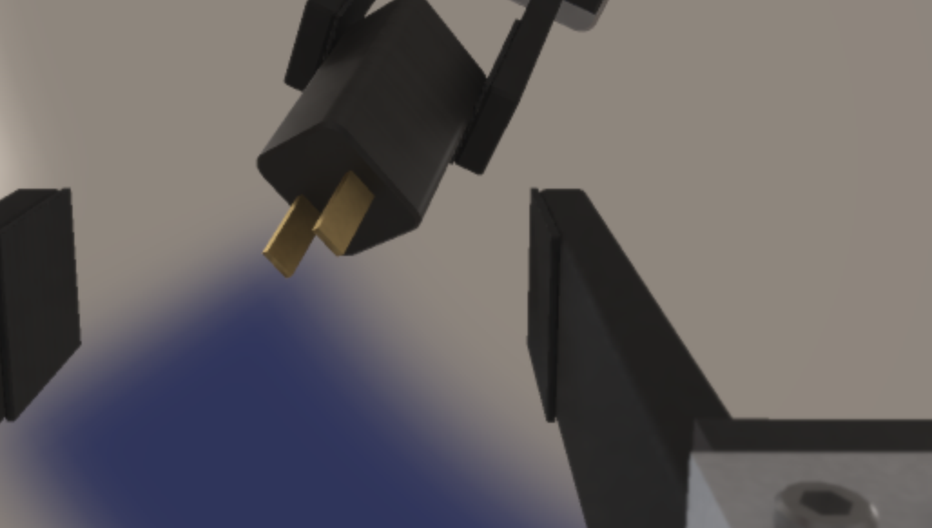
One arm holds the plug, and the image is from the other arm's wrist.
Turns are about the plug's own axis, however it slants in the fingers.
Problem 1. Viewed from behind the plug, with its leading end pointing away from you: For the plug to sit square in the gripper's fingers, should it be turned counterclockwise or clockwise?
clockwise
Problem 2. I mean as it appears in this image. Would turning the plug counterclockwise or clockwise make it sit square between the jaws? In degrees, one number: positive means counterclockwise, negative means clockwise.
32
